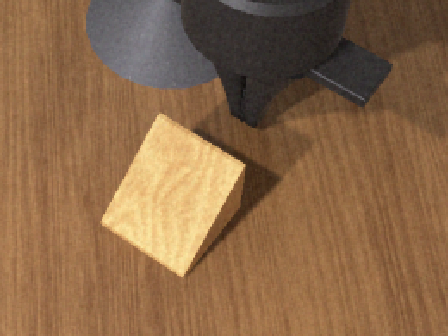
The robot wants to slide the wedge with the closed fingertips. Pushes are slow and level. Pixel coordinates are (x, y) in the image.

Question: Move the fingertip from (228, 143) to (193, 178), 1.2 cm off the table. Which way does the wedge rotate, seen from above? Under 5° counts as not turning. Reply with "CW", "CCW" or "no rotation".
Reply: no rotation
